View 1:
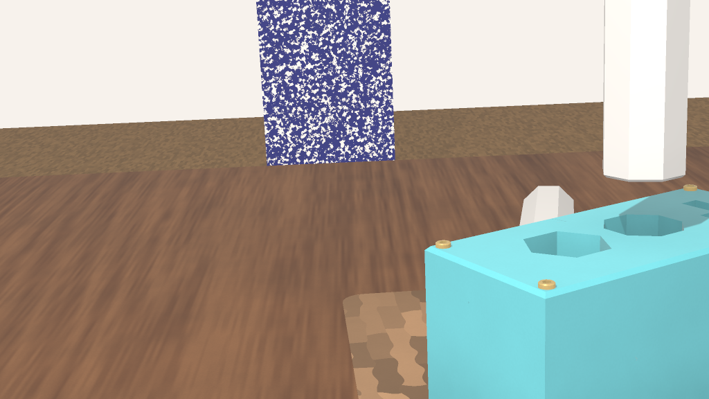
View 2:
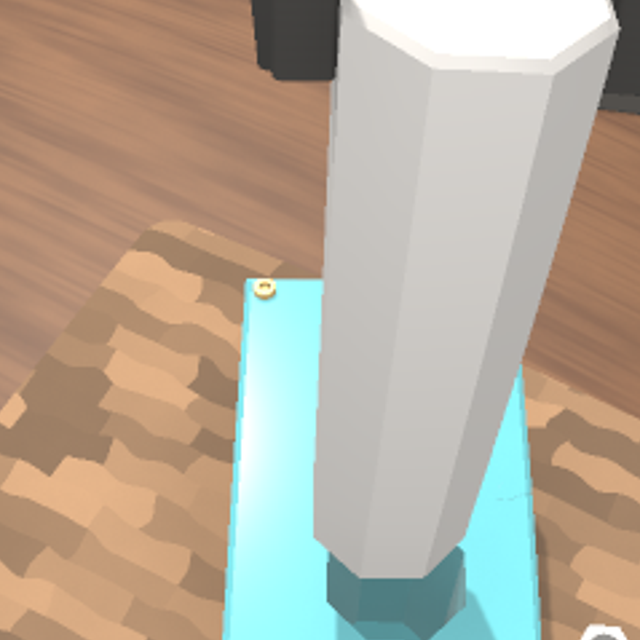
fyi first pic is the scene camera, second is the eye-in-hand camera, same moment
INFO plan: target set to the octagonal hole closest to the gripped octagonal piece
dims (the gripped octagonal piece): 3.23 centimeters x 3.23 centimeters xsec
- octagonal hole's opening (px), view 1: (643, 224)
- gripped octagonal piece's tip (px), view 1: (643, 174)
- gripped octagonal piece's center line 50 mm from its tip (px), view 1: (645, 52)
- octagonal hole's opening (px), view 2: (396, 576)
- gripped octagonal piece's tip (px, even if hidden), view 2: (387, 512)
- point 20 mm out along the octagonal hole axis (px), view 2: (403, 538)
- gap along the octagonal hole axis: 23.5 mm
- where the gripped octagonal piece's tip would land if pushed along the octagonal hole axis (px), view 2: (381, 558)
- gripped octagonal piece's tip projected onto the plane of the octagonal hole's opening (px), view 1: (641, 228)

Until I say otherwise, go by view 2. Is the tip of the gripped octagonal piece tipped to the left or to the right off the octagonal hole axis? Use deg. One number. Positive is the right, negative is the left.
-1

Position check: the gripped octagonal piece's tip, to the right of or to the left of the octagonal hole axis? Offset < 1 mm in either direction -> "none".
left

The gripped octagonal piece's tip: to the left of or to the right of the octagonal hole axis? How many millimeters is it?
left, 4.1 mm

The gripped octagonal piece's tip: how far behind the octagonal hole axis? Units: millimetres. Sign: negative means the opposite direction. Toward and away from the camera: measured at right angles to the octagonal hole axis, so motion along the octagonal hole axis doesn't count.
4.0

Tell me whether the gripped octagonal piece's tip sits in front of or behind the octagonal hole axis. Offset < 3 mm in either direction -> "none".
behind

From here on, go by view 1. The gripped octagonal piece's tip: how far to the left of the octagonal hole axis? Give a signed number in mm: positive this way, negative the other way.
0.6

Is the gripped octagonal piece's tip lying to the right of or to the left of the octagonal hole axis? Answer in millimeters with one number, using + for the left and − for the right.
0.6
